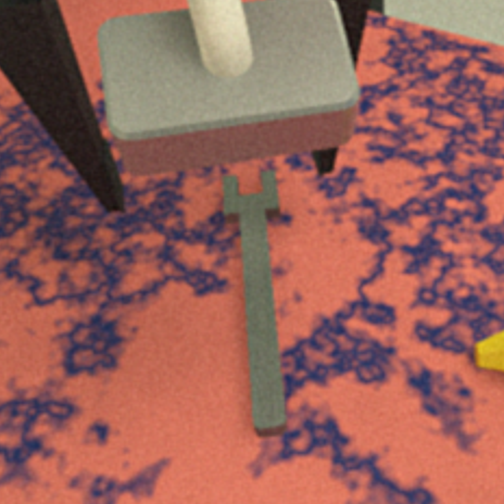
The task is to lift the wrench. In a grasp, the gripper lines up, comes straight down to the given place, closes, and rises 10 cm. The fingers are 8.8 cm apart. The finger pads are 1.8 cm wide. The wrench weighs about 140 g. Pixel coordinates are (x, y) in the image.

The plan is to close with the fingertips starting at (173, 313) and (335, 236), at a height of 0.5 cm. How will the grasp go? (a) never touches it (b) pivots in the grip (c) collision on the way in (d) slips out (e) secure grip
e
